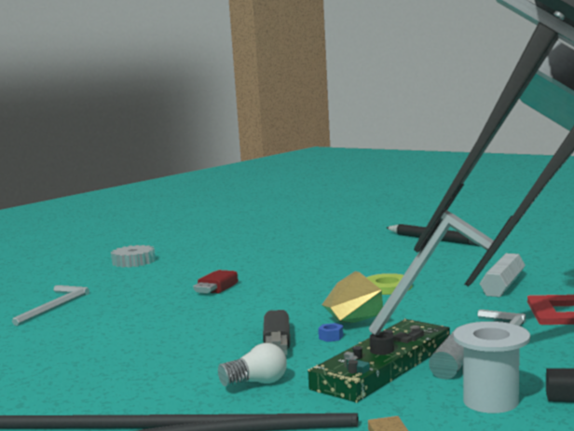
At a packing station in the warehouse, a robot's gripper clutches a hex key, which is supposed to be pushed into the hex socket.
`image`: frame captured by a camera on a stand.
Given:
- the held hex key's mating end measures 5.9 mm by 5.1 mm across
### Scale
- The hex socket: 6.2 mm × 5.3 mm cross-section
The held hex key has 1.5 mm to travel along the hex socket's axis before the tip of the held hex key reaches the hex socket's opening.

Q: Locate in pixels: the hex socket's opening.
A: (381, 335)

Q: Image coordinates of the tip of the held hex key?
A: (373, 332)

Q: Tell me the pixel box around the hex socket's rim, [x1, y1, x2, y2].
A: [376, 334, 386, 337]

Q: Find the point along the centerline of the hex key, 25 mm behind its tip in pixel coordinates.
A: (399, 293)

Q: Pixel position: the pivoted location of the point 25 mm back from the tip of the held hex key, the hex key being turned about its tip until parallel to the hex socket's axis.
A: (371, 286)

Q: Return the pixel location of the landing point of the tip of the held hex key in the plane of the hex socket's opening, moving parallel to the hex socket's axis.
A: (373, 335)

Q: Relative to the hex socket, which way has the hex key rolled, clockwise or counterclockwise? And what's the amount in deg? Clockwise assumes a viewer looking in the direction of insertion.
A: Hard to tell from this view: somewhere between 11.0° clockwise and 31.0° counterclockwise. A closer look or another angle would help.

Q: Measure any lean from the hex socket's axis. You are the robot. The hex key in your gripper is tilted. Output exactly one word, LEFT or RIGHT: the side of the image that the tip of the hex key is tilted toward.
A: LEFT

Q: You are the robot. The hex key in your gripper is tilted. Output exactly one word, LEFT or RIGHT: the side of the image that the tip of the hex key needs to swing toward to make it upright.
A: RIGHT

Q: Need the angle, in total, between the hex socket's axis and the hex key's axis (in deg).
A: 33.6
